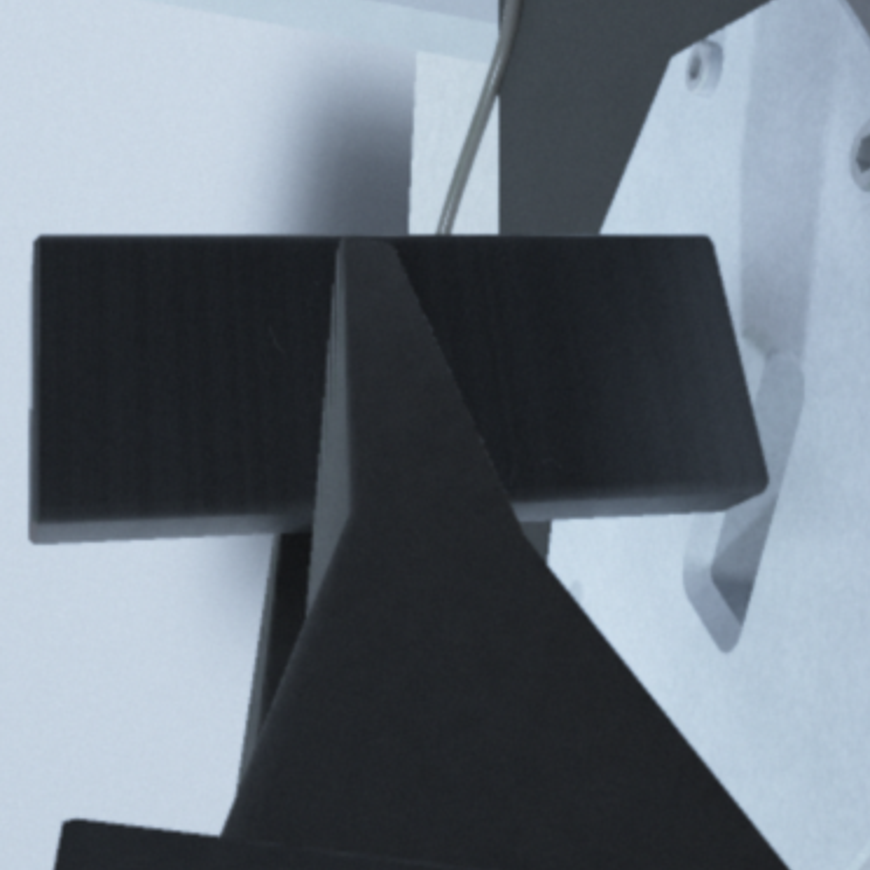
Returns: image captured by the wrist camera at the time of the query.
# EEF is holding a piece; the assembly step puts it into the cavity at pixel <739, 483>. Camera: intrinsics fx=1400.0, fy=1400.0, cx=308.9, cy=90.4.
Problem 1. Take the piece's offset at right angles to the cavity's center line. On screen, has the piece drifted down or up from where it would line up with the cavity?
Up
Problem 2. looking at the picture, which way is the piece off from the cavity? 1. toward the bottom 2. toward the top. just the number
2
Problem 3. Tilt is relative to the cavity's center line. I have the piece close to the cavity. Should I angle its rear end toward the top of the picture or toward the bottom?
Top
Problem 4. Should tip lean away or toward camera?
toward
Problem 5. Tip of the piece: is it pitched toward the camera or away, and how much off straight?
Away, 5°
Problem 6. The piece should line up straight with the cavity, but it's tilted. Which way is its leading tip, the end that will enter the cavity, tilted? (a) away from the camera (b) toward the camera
a
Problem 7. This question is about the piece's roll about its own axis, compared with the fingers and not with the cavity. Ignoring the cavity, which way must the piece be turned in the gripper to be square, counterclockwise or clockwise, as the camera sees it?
It must be turned counterclockwise in the gripper.
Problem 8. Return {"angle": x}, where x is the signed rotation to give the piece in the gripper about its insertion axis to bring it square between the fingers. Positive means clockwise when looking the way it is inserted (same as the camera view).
{"angle": -31}
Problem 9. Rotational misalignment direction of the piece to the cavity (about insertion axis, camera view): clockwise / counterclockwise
counterclockwise
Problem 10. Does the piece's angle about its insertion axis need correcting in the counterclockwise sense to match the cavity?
No.
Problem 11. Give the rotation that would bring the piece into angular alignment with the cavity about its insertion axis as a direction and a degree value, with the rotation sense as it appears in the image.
clockwise 40 deg
